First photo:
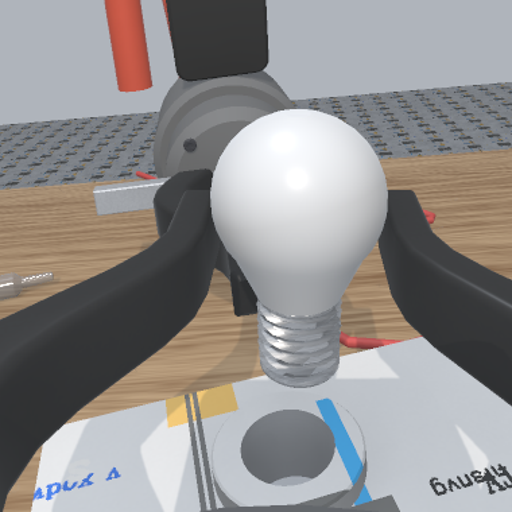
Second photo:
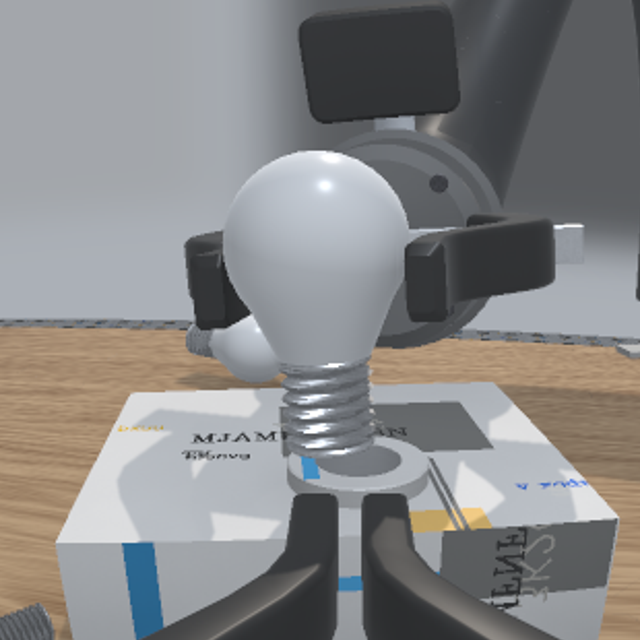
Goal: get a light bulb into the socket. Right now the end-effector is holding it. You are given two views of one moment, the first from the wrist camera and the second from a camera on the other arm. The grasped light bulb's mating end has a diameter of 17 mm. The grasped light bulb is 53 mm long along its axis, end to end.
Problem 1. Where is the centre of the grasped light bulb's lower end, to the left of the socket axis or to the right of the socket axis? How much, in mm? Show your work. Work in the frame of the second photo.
Lower end at [331, 444], socket at [358, 459]
Gap along the axis ≈ 8.1 mm
Pushed straight in, it lands at [331, 484]
Its miss has a component of 26.6 px to the left
Scale that way ≈ 5.09 px/mm
Offset = 26.6 / 5.09 = 5.2 mm
Final answer: Left, 5.2 mm
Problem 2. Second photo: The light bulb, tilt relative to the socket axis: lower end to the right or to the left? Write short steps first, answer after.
Lower end at [331, 444]
50 mm back along its center line: [310, 169]
If it were straight, that would be at [329, 168]
The difference has a component of 18.7 px to the left
At about 5.83 px/mm, that's 18.7 / 5.83 = 3.2 mm
Its top leans asin(3.2 / 50) = 4° that way, so its lower end points to the right
Final answer: Right
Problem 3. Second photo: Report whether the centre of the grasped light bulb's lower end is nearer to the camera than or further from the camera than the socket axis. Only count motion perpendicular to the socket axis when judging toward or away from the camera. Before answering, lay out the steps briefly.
The second photo: lower end at [331, 444], socket at [358, 459]
The first photo: lower end at [299, 360], socket at [287, 444]
Let g be the gap along the axis, d the offset away from the second photo's camera, and s the offset to the right in the second photo
s ≈ -5.2 mm
In the second photo it looks 2.7 mm out along the axis: 0.92 g + 0.38 d + 0.01 s = 2.7
In the first photo it looks 14.9 mm out along the axis: 0.71 g - 0.7 d - 0.06 s = 14.9
Solving: g = 8.2 mm, d = -12.5 mm
Final answer: Nearer
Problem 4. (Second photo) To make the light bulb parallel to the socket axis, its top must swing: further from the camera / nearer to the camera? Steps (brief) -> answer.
If it were straight, the light bulb would be seen about 69° from end-on
It's seen about 71° from end-on
Its top leans 71 - 69 = 2° further from the camera, so its lower end points nearer to the camera
Final answer: Nearer
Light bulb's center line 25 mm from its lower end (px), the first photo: [298, 253]
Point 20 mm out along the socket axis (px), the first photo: [278, 353]
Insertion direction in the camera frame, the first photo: [0.09, 0.96, 0.27]
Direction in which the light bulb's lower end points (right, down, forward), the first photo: [0.02, 0.95, 0.30]
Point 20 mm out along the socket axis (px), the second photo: [358, 364]
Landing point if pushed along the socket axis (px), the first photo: [302, 393]
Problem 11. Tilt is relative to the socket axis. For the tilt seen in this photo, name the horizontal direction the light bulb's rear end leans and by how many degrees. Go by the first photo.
Right, 4°
